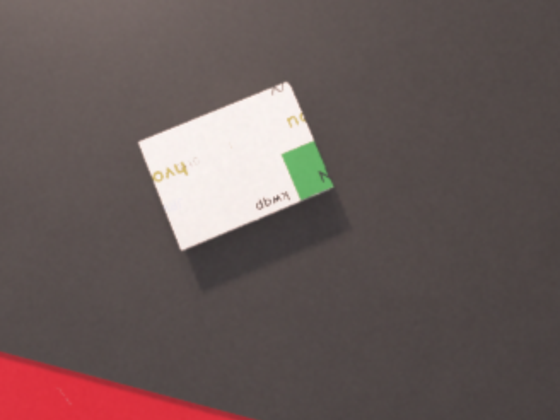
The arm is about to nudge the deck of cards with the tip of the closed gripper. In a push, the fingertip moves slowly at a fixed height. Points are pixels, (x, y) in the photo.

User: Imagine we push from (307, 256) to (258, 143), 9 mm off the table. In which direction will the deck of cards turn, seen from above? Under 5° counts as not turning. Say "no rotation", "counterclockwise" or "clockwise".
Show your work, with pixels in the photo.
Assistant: In the photo, it goes mostly up.
The center of mass is at (236, 166).
The push's line passes right of the center of mass.
Pushing up, right of the center of mass, turns it counterclockwise.
Answer: counterclockwise
